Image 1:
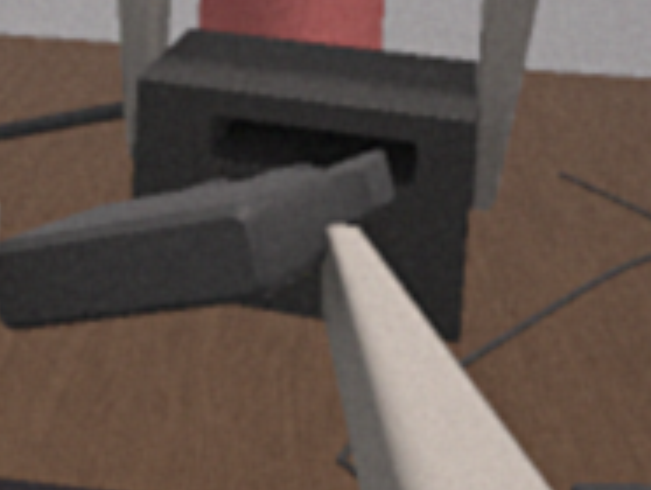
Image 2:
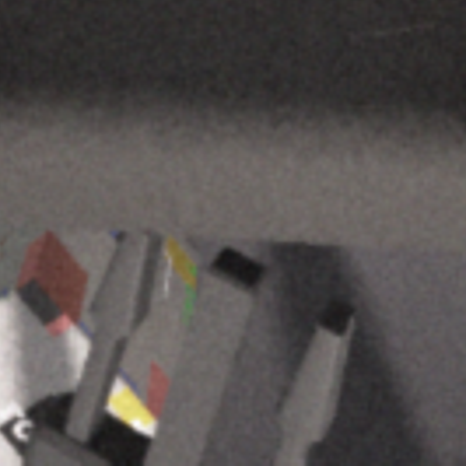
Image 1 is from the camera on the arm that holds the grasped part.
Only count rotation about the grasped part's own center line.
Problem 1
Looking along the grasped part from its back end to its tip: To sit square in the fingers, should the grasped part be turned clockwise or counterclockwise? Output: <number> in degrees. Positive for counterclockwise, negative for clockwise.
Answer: -18
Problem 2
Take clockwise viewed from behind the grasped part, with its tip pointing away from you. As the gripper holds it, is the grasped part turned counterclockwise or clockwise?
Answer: Counterclockwise
